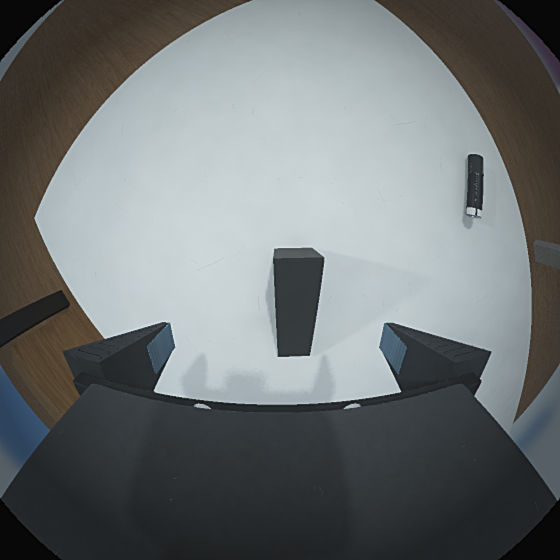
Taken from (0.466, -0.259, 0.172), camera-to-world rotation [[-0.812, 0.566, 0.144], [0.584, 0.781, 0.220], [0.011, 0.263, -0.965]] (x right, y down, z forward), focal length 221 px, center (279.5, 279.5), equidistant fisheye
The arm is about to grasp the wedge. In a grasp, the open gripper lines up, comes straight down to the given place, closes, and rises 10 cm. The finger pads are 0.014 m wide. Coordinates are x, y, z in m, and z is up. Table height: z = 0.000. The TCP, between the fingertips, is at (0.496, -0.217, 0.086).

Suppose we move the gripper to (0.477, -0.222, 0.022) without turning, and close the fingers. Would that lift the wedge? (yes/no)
yes
